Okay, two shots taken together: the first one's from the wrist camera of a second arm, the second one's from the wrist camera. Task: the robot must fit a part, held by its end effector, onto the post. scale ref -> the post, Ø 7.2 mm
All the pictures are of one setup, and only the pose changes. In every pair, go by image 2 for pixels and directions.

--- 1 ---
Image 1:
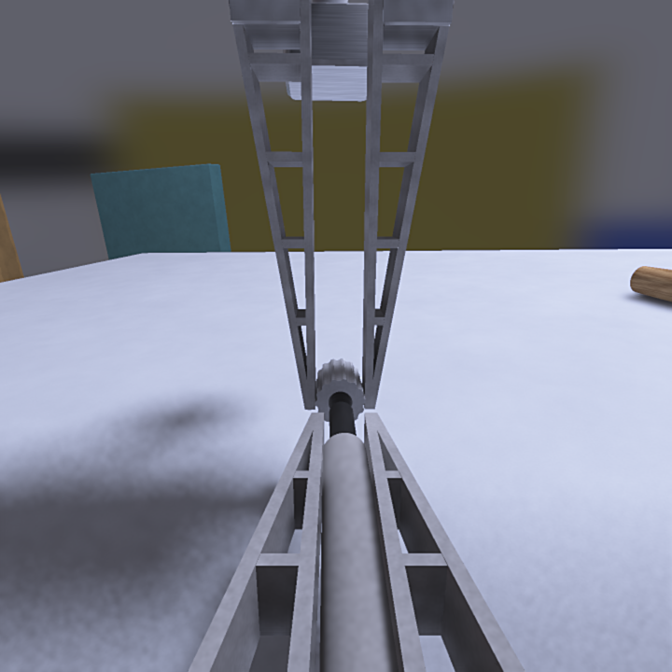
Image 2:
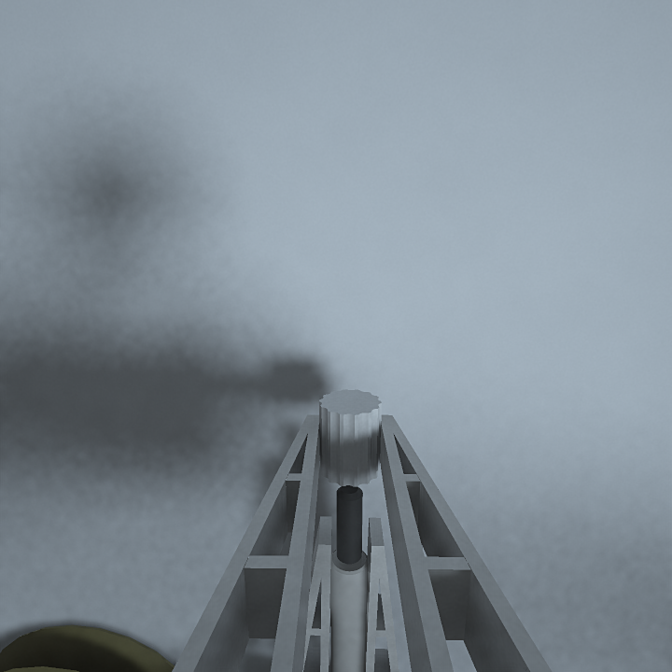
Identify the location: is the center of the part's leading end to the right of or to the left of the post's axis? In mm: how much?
0 mm
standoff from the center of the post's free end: 6 mm

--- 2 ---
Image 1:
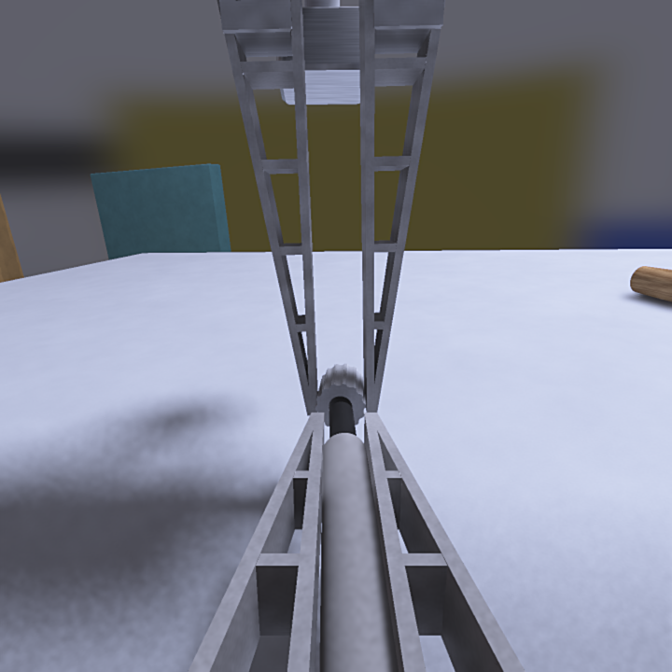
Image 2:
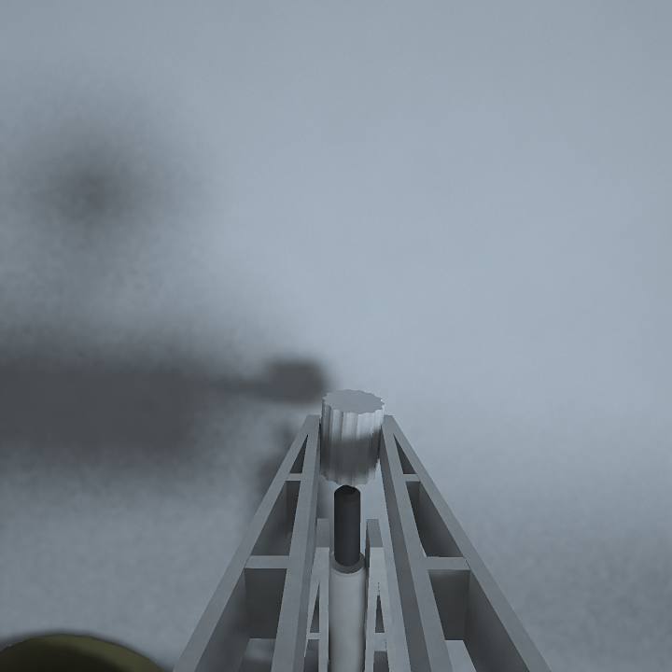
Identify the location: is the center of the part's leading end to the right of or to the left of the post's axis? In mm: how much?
0 mm
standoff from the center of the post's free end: 5 mm

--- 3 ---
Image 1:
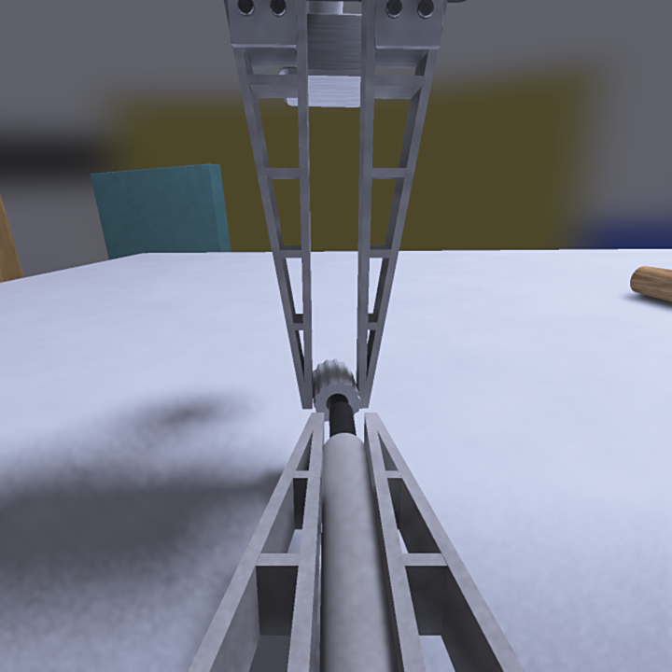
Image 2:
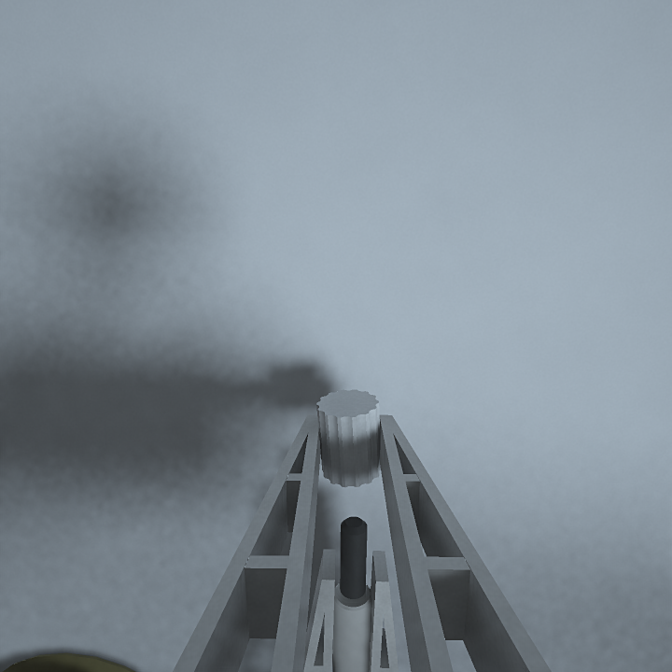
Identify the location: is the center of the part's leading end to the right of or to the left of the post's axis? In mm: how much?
left, 1 mm
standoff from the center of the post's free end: 14 mm

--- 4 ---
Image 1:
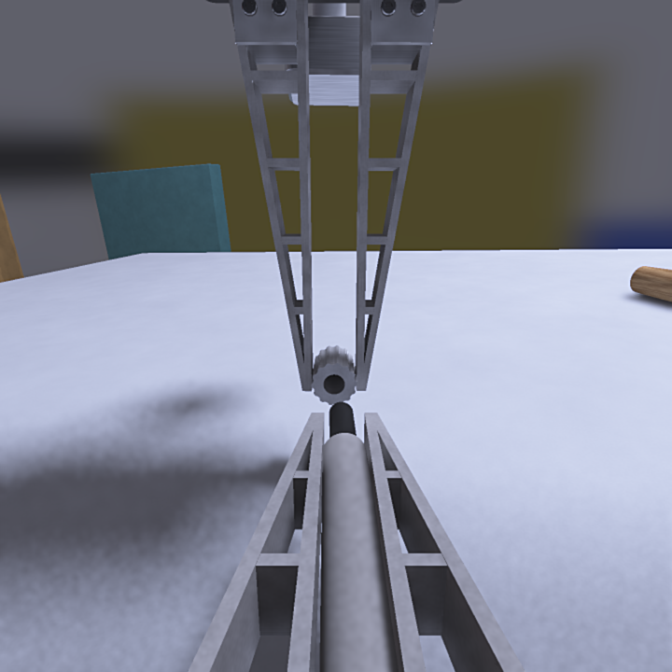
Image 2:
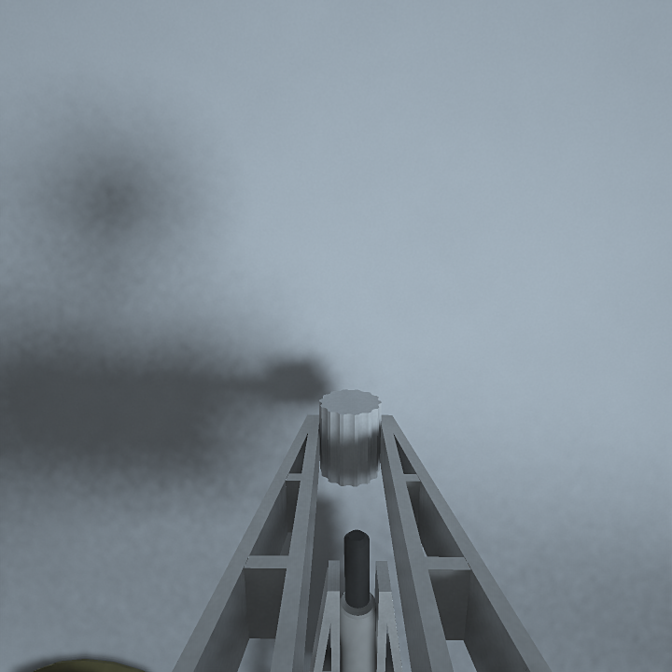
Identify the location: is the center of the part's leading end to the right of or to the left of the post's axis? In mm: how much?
left, 2 mm
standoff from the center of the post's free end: 21 mm

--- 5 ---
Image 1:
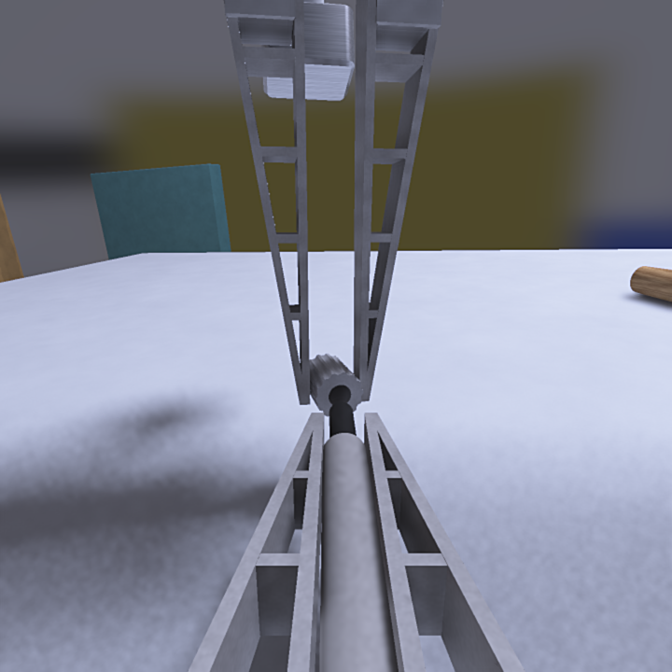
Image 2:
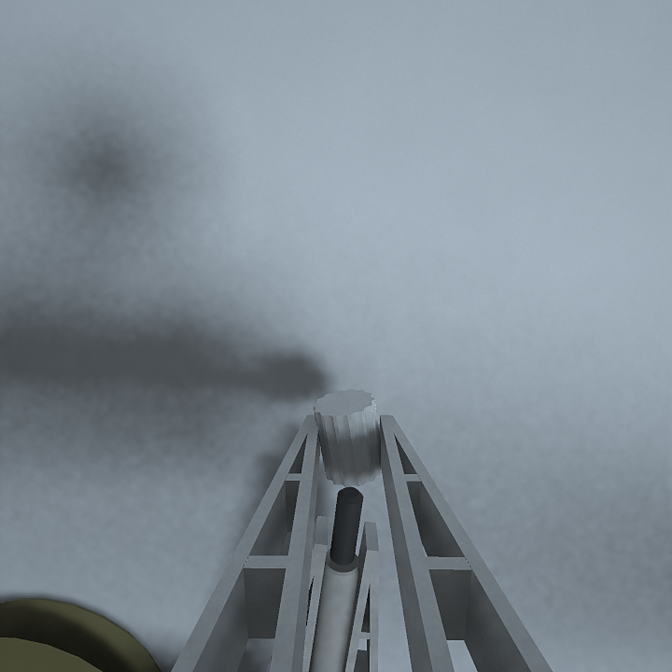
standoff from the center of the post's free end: 8 mm

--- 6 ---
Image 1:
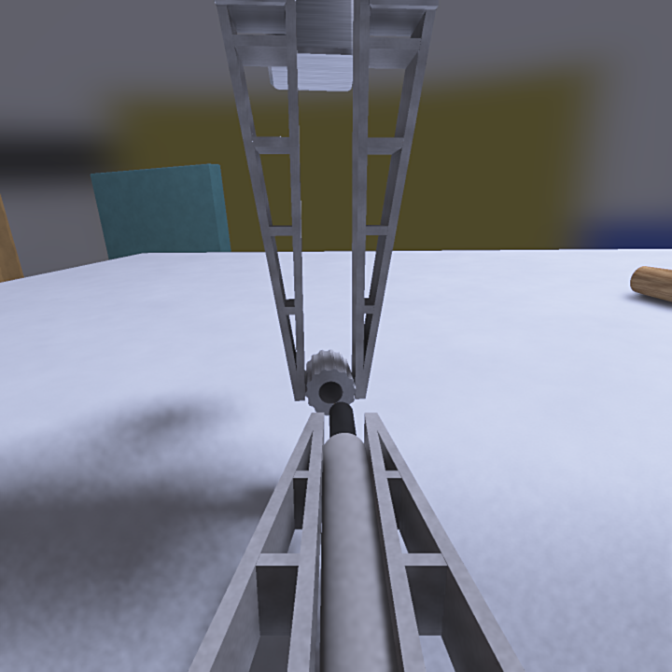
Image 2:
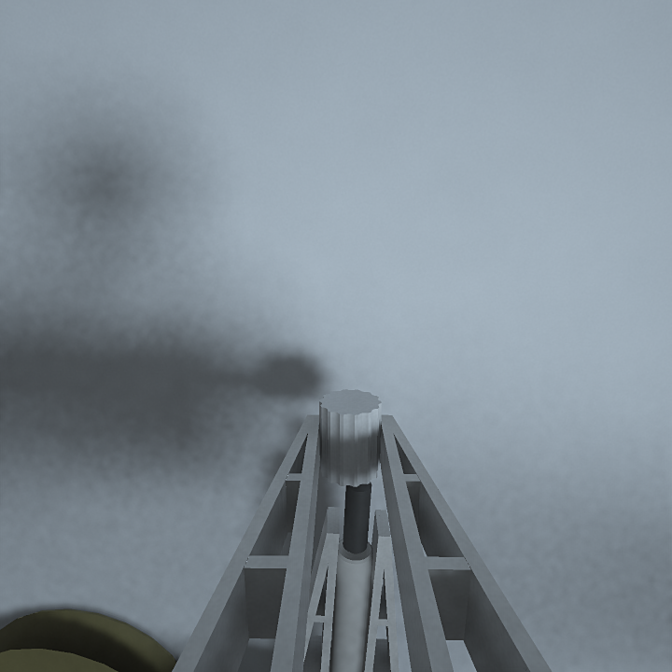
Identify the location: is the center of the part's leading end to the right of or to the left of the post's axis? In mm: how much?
left, 3 mm
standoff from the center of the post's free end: 6 mm
